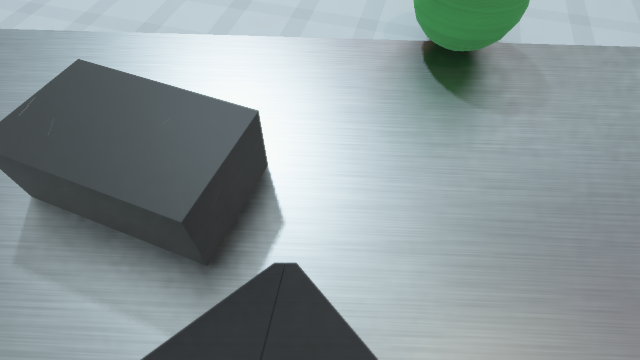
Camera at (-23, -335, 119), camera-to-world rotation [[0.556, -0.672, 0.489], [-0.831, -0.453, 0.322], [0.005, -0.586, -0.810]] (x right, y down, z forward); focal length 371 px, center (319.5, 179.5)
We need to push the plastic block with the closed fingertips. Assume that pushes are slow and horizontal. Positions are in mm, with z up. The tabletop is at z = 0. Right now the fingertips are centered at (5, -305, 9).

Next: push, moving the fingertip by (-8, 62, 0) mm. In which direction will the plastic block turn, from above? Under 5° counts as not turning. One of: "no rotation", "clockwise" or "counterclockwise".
clockwise

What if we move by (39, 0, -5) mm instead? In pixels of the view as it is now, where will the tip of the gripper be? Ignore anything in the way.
(352, 202)
